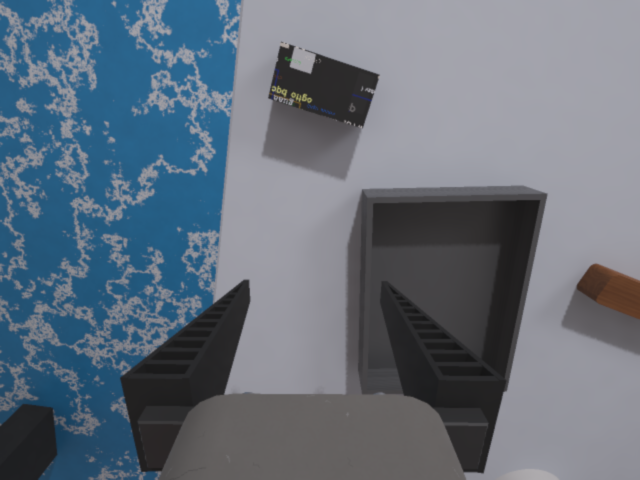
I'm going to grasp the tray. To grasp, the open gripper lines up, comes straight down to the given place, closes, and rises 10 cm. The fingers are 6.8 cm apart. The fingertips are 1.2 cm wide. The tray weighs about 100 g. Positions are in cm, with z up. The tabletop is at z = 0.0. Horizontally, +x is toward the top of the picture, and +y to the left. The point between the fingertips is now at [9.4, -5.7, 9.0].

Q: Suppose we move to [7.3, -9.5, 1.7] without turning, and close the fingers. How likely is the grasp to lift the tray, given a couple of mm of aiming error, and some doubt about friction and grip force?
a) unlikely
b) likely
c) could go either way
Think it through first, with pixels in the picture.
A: Open fingertips: [320, 268] and [411, 269]
Their height above the table: 1.7 cm
Way in: clear.
The fingers overlap it by 1.2 cm from their tips.
Width at the pads: 0.4 cm
Once gripped, the pads press on it head-on.
Weight: about 100 g
Center of mass: [435, 292], 6.2 cm horizontally from the middle of where it's gripped
The pads can hold that.
Answer: b

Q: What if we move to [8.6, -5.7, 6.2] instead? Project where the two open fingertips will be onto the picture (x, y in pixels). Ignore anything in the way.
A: [259, 279] and [371, 280]

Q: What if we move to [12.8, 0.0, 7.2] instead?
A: [144, 216] and [271, 217]
